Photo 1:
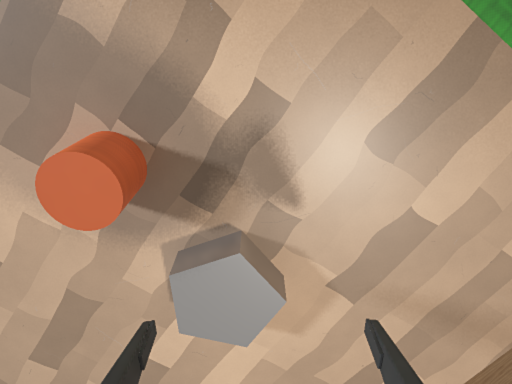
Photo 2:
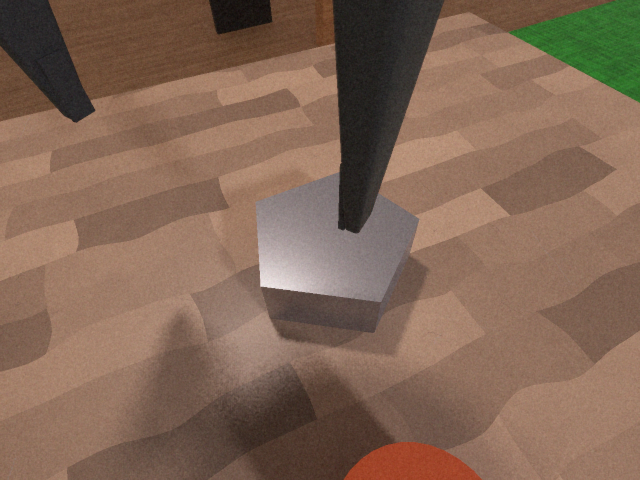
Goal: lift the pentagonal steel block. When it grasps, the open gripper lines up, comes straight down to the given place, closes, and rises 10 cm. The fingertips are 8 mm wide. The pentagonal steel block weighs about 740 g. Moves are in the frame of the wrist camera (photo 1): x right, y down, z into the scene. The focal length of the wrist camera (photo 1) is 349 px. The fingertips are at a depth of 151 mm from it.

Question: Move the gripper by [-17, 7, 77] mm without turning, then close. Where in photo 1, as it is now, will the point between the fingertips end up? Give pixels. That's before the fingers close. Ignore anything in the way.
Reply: [232, 291]

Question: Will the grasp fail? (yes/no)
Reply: no
